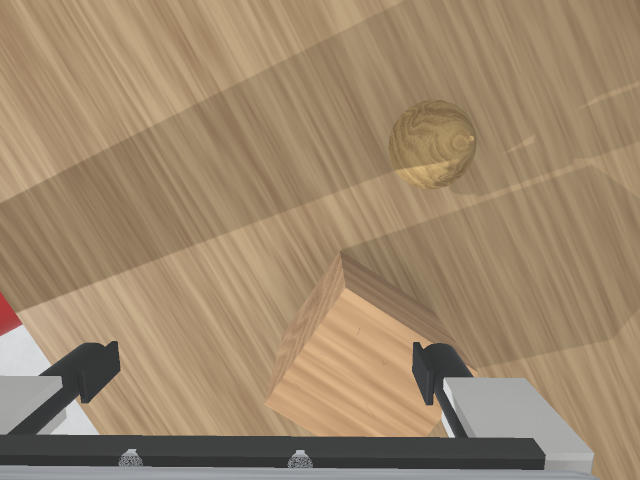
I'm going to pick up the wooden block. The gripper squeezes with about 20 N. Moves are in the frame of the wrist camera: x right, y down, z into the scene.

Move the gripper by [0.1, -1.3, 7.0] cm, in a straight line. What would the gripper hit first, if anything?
The wooden block
